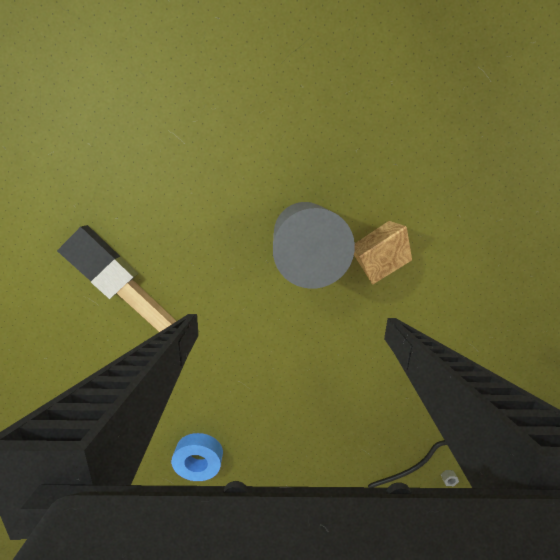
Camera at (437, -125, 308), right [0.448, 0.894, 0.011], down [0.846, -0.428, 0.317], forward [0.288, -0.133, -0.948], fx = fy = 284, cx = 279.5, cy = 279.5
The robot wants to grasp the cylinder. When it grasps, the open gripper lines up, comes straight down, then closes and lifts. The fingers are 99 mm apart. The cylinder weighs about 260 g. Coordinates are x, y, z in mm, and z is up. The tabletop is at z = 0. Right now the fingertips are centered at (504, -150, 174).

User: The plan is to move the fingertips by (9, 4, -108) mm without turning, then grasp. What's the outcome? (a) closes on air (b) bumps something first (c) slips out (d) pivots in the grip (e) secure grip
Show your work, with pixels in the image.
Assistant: Open fingertips: (239, 274) and (349, 277)
Their height above the table: 66 mm
Way in: clear.
The fingers overlap it by 19 mm from their tips.
They meet a corner or a slope.
That's too steep for friction to hold.
Answer: c
